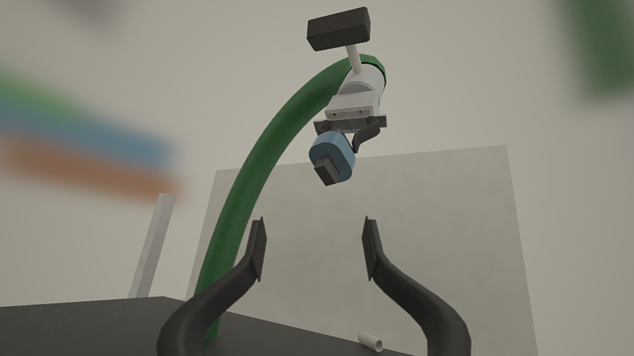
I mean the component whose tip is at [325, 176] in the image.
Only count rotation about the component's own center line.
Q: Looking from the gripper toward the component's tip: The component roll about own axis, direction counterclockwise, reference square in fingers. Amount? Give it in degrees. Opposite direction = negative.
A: -18

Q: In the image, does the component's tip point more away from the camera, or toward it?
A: toward

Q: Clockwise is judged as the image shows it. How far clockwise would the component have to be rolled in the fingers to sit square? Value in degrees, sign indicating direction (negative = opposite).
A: 18

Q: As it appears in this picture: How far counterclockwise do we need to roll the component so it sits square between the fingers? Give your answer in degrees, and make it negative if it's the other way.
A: -18
